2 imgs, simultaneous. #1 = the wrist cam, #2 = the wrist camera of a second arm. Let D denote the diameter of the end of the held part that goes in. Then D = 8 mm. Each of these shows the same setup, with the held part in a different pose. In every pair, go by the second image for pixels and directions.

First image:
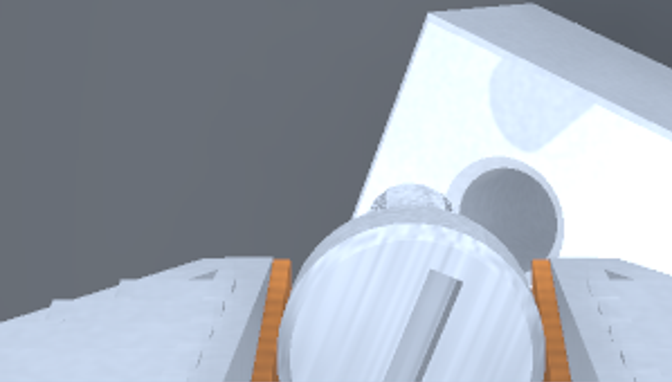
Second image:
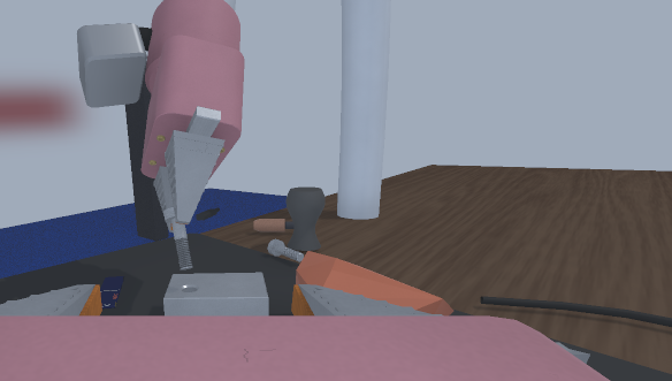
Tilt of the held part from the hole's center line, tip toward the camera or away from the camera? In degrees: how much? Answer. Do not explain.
27° toward
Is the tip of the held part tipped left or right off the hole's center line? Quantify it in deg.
7° right
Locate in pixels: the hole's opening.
(189, 288)

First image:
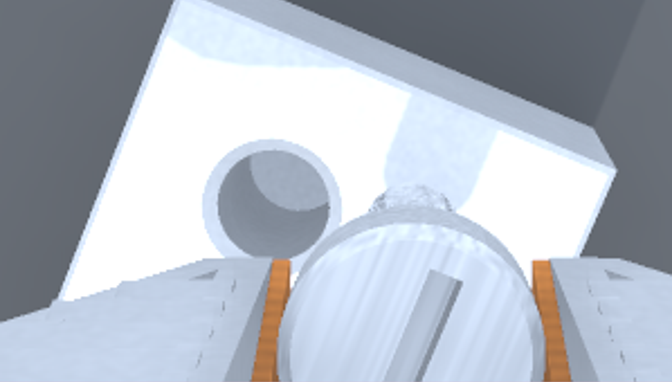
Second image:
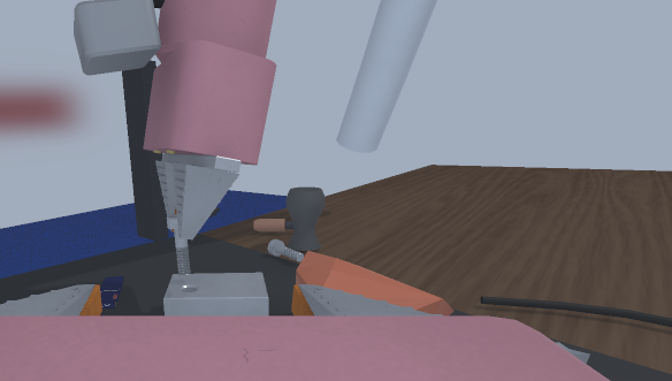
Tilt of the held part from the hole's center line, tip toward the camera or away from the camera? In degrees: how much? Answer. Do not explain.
1° toward
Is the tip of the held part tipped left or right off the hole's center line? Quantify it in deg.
2° right
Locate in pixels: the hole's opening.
(189, 288)
